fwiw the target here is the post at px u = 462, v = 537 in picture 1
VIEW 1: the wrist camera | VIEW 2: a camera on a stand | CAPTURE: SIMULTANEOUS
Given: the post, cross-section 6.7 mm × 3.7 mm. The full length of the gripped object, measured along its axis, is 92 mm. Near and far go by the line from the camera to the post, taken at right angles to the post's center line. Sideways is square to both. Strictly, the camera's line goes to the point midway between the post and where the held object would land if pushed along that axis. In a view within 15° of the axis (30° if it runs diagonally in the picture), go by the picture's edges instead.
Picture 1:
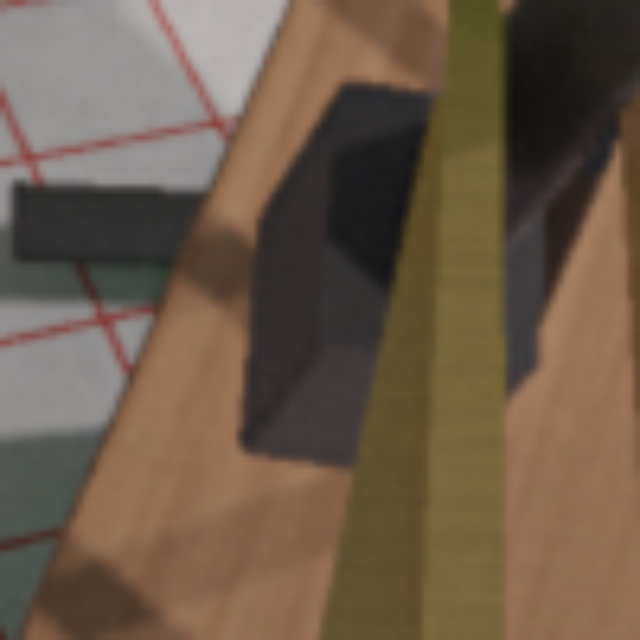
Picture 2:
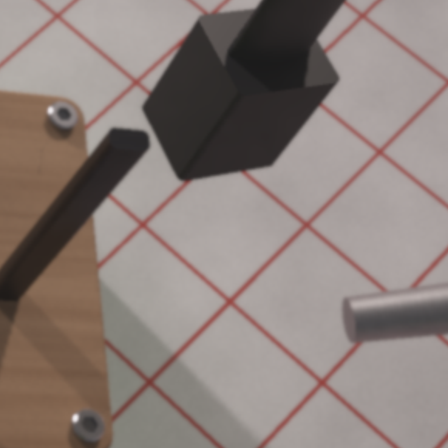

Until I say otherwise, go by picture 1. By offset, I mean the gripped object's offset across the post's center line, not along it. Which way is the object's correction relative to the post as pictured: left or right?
Right
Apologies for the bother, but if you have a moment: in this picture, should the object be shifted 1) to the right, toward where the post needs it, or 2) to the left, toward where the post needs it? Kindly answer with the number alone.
1
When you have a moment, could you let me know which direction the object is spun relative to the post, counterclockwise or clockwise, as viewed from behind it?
Counterclockwise
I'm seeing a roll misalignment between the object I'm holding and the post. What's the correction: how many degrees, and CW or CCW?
16° CW
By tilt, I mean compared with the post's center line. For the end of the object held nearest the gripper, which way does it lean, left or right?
right
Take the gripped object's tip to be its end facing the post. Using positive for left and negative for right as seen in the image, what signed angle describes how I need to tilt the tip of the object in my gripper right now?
-8°
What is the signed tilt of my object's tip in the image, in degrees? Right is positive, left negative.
-8°
